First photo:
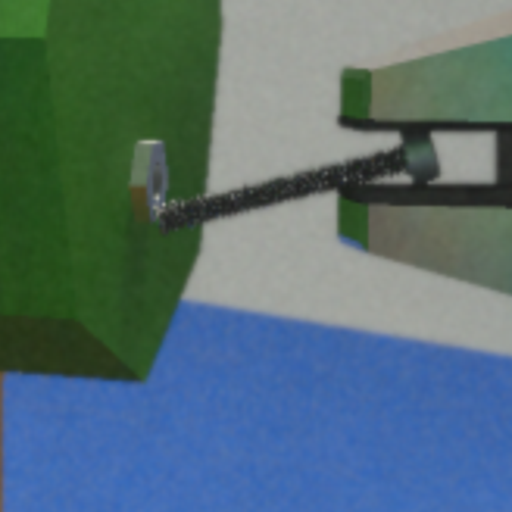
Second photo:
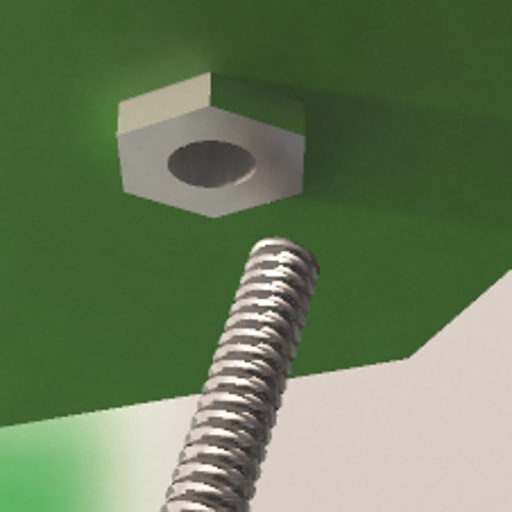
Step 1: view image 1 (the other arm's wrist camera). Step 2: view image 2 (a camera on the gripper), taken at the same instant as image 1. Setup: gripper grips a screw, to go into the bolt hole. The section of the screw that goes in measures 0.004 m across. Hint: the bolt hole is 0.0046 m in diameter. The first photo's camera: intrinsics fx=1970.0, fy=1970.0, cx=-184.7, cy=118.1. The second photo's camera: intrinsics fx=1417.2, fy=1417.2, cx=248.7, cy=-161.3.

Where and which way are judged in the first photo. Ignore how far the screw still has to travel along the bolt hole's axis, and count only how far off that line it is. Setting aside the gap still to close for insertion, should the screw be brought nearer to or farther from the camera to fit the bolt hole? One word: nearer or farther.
farther
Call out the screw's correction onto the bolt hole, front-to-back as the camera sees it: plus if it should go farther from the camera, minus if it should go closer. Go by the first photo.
+6 mm
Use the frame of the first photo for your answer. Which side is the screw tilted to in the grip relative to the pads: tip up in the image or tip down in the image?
Down
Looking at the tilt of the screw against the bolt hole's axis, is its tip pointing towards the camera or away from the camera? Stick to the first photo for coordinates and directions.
Towards
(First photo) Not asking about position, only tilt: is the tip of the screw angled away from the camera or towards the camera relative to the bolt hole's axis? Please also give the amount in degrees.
Towards, 10°
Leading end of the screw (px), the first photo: (157, 221)
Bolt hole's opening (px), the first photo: (157, 181)
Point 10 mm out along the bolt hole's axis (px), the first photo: (241, 184)
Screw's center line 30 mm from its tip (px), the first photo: (417, 156)
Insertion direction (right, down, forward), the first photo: [-0.92, -0.02, 0.40]
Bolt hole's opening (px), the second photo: (211, 164)
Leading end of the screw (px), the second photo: (285, 259)
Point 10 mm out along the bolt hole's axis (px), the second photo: (207, 352)
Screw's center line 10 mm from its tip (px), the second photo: (234, 420)
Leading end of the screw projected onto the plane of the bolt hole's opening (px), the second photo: (285, 230)
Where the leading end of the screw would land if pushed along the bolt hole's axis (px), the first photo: (143, 220)
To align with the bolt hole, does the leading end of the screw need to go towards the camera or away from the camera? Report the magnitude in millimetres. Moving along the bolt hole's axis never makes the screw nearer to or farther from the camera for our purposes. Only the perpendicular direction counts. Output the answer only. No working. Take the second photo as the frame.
Towards, 7 mm
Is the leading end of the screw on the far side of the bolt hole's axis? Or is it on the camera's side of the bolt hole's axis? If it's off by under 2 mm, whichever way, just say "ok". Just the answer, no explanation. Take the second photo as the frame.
Far side
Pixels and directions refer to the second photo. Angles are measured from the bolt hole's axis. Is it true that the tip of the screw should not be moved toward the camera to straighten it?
No
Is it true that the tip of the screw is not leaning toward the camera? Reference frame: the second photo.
Yes
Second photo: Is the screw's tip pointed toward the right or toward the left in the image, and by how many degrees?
Toward the right, 15°
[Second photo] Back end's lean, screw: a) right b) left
b
